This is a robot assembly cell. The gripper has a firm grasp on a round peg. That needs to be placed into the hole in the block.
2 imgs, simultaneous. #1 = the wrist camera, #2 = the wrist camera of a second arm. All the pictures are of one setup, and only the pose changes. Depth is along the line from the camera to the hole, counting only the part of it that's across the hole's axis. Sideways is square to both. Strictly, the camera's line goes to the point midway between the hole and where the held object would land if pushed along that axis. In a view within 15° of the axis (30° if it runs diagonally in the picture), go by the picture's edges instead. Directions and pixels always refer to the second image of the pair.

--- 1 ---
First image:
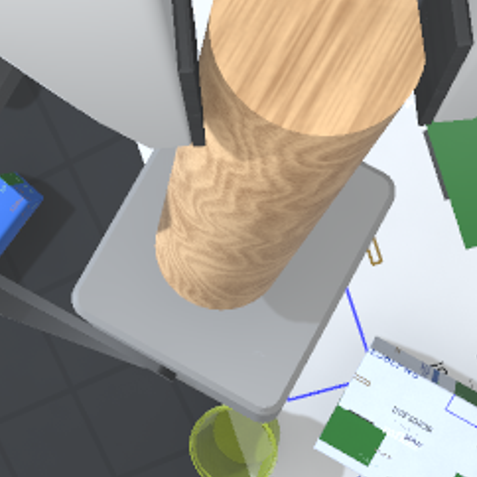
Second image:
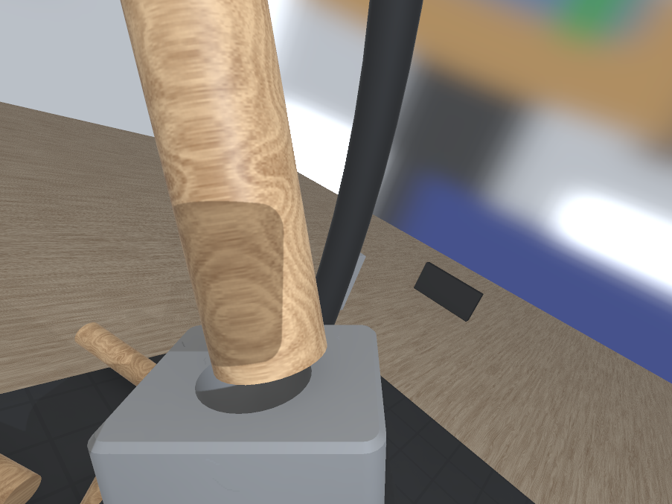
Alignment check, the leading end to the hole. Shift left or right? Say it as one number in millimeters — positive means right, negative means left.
-4.6
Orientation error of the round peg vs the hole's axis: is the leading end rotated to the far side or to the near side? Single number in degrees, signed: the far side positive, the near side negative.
-7
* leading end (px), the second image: (271, 354)

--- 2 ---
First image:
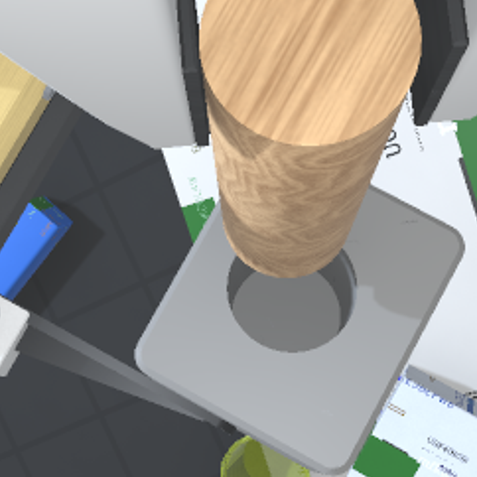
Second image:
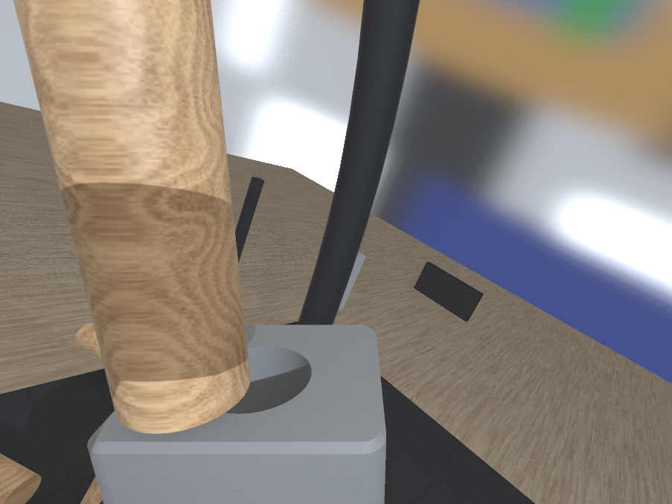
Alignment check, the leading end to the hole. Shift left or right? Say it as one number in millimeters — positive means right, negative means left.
16.1
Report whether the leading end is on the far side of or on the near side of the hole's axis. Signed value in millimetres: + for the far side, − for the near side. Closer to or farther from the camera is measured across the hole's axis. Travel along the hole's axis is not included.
-2.8
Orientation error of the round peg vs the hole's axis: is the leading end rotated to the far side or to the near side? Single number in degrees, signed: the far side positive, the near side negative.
0
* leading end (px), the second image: (187, 388)

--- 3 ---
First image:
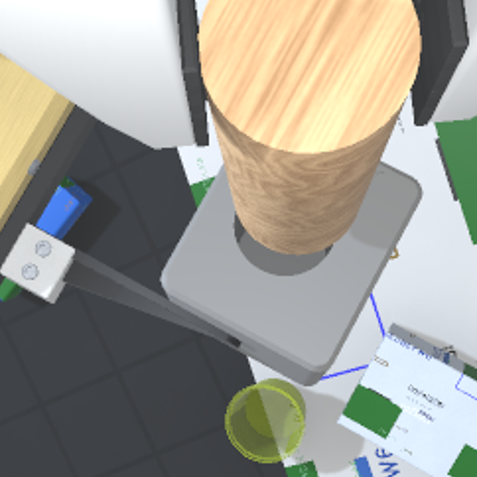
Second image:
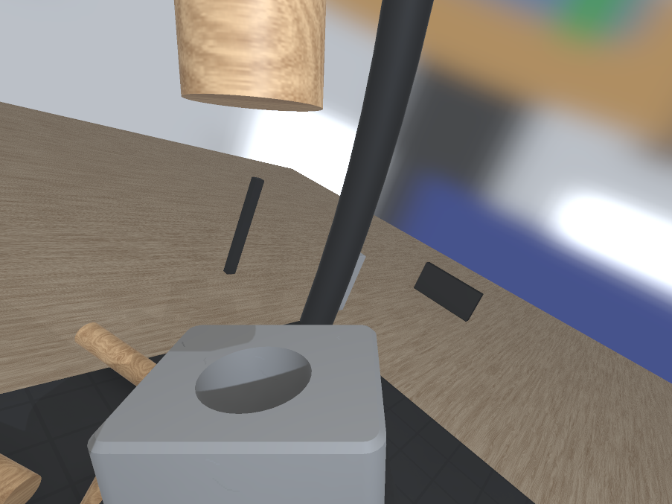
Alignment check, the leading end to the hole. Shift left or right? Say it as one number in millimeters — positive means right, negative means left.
-5.5
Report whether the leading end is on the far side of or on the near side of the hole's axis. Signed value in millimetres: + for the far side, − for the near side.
2.2
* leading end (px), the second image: (255, 103)

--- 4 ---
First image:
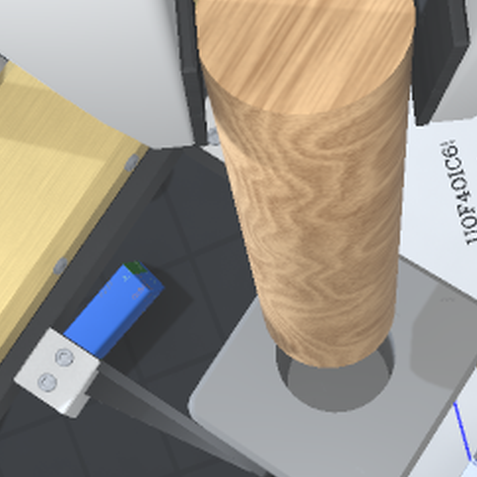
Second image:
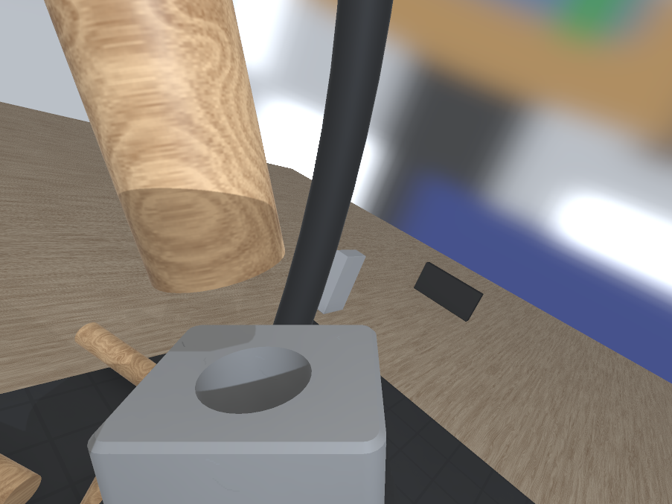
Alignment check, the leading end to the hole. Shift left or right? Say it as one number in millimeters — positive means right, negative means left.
5.1
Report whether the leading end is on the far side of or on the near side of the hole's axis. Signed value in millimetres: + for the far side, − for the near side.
-2.1
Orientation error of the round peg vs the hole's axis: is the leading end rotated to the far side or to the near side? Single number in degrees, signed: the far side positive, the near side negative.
2
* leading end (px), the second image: (220, 262)

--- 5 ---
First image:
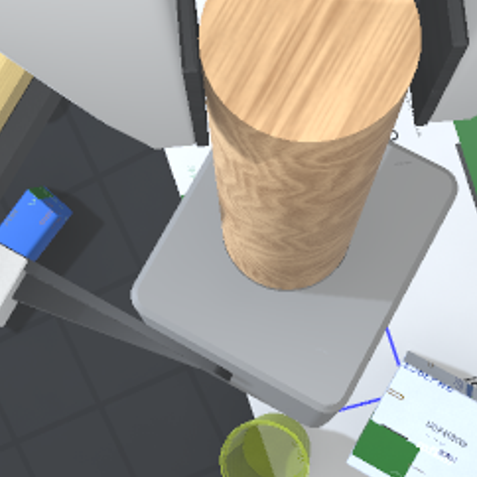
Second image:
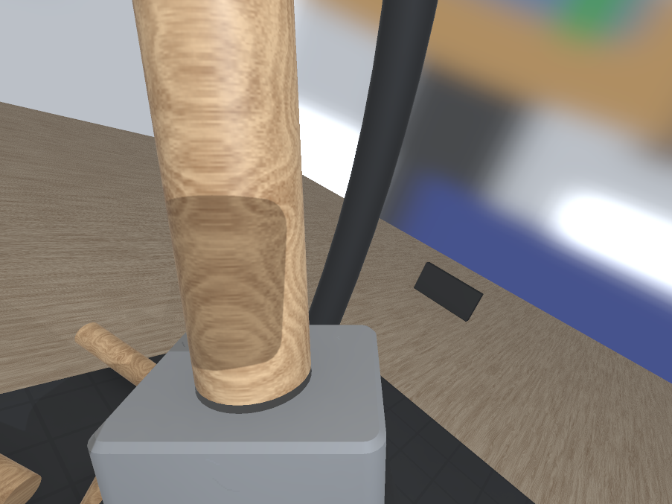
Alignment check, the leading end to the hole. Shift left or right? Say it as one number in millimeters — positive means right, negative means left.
0.0
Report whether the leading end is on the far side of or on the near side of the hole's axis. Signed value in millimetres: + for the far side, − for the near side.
0.0
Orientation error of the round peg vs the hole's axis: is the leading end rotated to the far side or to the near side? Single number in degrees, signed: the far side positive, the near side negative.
0
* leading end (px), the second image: (254, 368)
